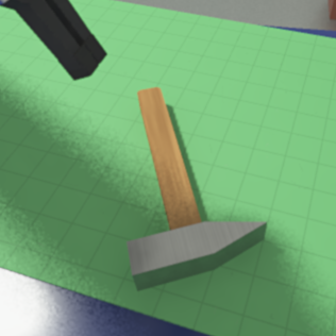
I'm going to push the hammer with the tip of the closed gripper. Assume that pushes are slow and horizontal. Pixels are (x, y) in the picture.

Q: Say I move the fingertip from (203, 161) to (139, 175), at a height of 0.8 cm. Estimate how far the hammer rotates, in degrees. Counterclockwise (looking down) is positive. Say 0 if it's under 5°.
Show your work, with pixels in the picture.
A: In the picture, it goes mostly left.
The center of mass is at (185, 240).
The push's line passes above the center of mass.
Pushing left, above the center of mass, turns it counterclockwise.
Answer: 34
